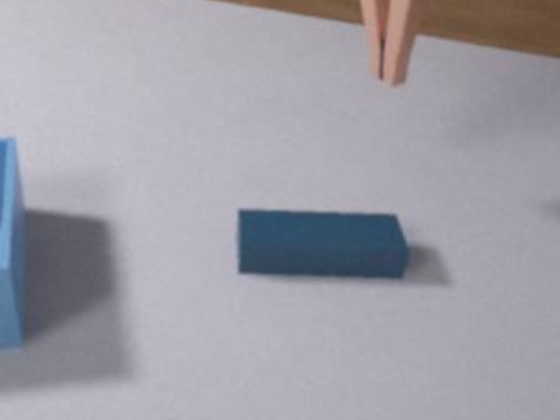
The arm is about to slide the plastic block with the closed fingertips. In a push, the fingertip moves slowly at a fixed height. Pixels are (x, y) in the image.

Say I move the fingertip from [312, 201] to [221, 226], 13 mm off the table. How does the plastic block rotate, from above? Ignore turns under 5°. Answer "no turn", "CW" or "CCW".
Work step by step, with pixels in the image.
In the image, it goes mostly left.
The center of mass is at [318, 243]. Projected to the push's height, it's at [319, 237].
The push's line passes above the center of mass.
Pushing left, above the center of mass, turns it counterclockwise.
Answer: CCW
